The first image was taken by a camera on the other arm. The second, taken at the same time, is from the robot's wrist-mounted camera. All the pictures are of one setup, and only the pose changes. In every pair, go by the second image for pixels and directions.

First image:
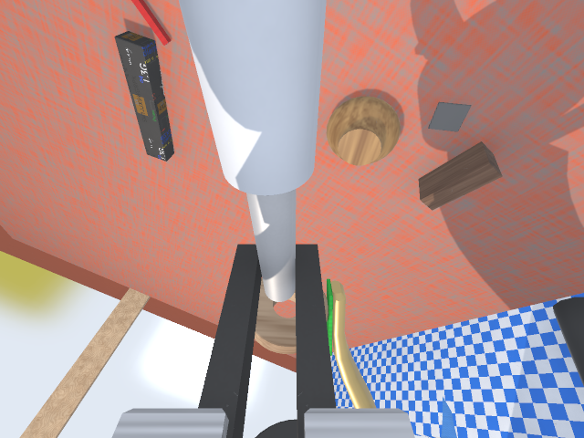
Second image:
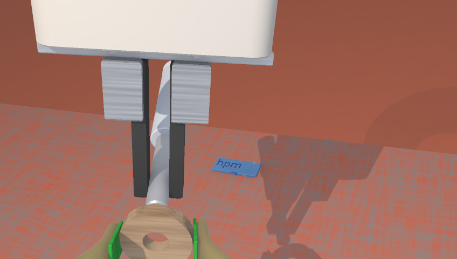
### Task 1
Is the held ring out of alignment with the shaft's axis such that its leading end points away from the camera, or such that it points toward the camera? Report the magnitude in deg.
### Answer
7° away
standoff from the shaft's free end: 13.4 mm

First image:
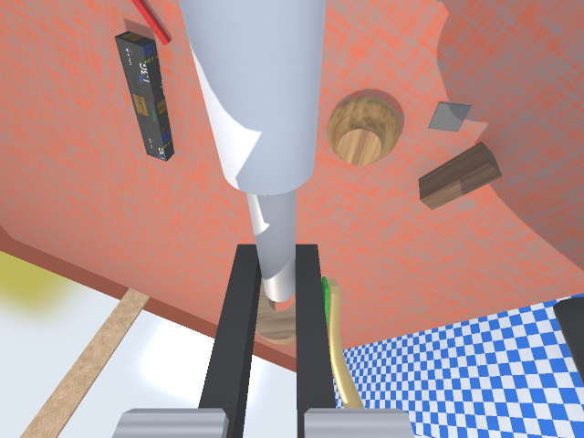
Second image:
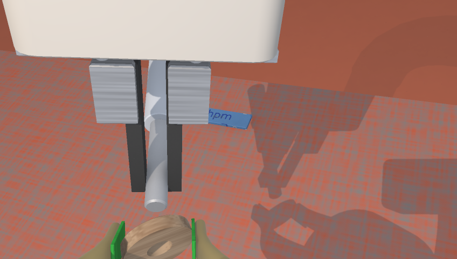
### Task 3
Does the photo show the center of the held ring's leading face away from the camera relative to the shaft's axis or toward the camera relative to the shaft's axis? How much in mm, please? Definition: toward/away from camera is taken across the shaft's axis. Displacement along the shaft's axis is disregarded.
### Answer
3.0 mm away
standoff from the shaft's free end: 13.6 mm

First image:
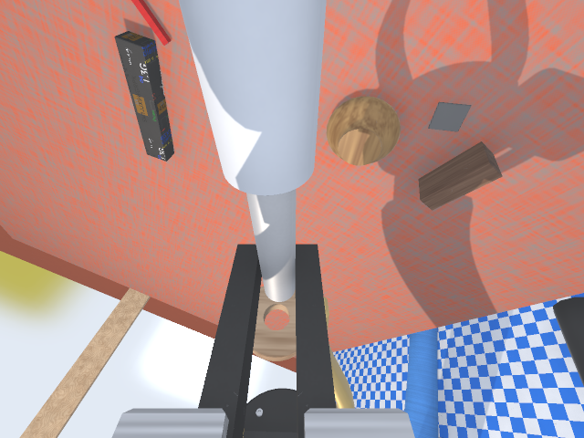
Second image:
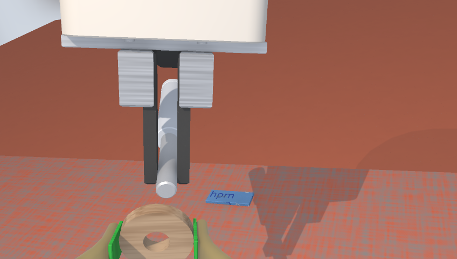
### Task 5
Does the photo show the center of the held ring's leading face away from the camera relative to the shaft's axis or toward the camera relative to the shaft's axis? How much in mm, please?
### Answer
1.1 mm away
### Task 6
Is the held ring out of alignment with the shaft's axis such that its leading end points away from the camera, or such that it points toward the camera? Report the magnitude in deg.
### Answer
0°
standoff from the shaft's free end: 29.4 mm

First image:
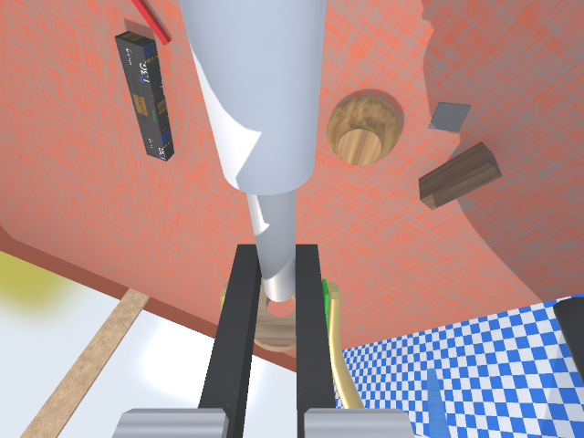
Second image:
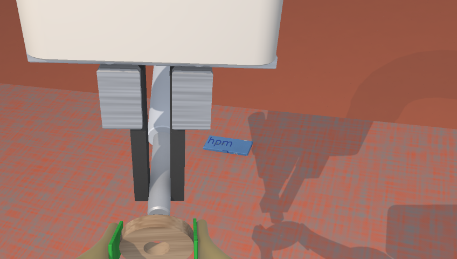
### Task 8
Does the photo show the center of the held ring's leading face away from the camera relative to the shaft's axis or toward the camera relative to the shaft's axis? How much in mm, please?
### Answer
0.0 mm
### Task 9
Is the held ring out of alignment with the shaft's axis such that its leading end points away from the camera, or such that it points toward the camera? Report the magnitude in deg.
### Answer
0°
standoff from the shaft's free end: 11.4 mm
